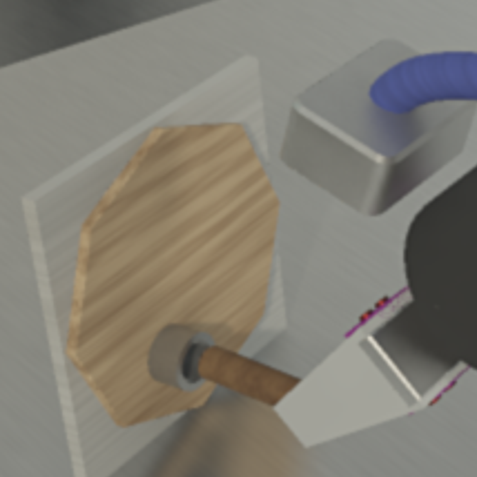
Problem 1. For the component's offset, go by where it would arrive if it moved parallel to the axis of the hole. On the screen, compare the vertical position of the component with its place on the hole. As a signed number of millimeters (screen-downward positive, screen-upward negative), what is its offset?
-1.5 mm
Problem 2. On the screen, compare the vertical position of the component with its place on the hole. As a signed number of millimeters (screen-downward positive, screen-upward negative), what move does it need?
+1.5 mm
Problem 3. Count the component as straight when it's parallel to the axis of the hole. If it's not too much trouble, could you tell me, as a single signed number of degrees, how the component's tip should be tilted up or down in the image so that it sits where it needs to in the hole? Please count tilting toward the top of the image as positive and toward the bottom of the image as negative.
-3°
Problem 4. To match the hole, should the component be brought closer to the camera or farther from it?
Closer
